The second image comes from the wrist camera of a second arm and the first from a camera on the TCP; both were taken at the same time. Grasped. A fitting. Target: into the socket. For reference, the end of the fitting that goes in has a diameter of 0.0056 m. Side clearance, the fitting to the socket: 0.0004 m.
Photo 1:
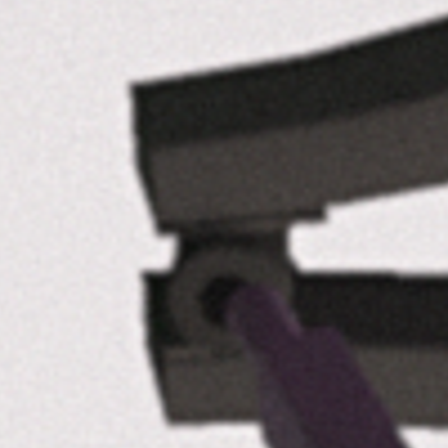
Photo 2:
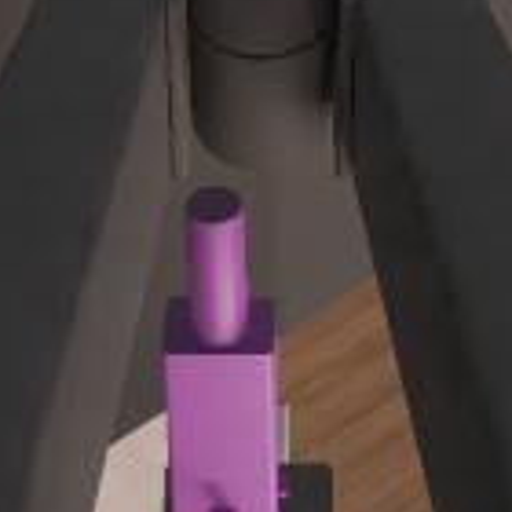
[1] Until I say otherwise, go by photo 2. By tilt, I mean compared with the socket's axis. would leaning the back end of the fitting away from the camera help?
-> yes

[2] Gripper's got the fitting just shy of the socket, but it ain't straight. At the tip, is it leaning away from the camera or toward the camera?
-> Away

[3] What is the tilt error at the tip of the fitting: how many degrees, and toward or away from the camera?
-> 16° away from the camera

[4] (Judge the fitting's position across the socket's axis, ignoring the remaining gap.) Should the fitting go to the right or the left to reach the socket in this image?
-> The right

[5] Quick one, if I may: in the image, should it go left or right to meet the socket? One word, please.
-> right

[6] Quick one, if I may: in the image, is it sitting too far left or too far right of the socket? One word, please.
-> left

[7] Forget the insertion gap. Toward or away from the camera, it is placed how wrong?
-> Too much toward the camera
